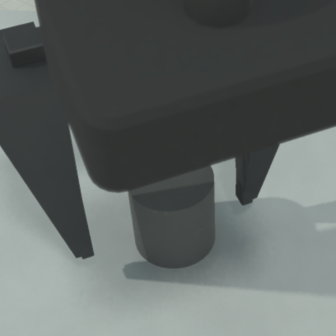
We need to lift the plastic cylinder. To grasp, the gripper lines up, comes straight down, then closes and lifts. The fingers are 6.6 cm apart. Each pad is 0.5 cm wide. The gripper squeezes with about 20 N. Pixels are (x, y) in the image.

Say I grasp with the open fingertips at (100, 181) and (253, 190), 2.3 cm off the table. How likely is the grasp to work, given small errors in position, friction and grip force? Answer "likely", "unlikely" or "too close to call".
likely
